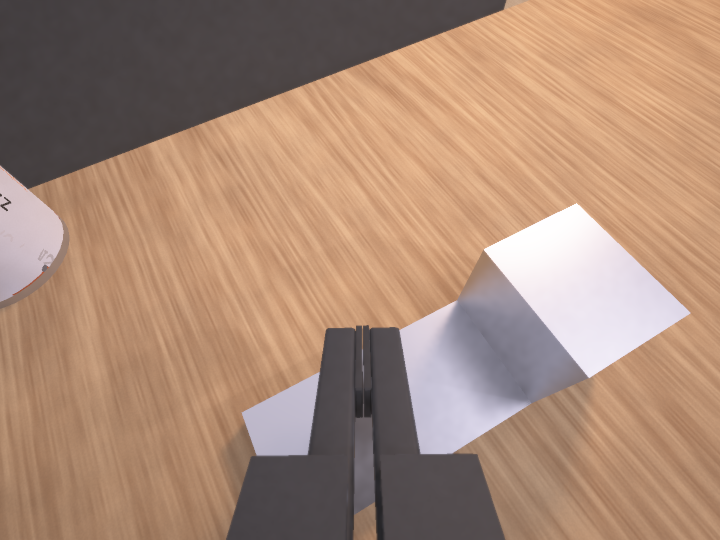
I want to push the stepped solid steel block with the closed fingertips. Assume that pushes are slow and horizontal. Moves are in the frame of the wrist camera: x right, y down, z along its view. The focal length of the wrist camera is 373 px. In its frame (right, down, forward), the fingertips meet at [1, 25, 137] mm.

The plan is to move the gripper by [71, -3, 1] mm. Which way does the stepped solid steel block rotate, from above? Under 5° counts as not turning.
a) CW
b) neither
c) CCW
b
